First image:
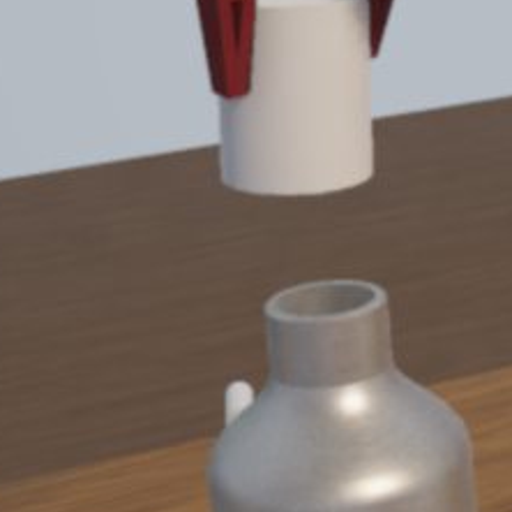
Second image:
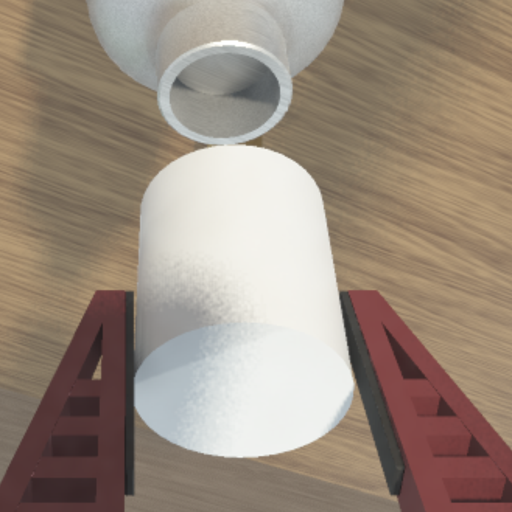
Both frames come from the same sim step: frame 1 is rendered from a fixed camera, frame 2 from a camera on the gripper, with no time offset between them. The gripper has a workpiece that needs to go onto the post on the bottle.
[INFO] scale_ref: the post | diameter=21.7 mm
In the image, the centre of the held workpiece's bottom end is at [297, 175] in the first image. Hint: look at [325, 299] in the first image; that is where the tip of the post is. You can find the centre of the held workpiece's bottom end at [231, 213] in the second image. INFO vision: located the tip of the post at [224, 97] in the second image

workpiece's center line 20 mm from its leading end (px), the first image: [293, 63]
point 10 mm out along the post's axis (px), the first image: [319, 243]
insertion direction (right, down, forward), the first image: [0.09, 0.99, 0.12]
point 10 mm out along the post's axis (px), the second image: [228, 139]
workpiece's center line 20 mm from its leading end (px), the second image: [237, 318]
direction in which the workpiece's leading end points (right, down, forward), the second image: [0.04, -0.63, 0.77]
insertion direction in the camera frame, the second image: [0.01, -0.68, 0.74]
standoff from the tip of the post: 21.8 mm
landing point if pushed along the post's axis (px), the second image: [222, 116]
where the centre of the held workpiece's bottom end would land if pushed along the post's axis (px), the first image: [308, 295]
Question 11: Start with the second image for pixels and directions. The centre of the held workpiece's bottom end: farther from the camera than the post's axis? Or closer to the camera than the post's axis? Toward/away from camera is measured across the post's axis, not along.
farther
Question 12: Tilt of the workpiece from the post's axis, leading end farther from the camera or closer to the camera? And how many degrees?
4° farther
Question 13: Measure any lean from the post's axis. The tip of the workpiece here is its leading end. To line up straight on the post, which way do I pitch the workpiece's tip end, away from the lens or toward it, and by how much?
Toward the lens, 4°
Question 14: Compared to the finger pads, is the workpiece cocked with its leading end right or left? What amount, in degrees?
2° right
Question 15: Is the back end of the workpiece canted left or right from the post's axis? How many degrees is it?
1° left
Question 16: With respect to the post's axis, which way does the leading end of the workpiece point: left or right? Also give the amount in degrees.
1° right
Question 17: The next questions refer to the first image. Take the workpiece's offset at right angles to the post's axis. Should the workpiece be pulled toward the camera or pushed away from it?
pulled
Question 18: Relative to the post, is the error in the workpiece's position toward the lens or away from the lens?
Away from the lens
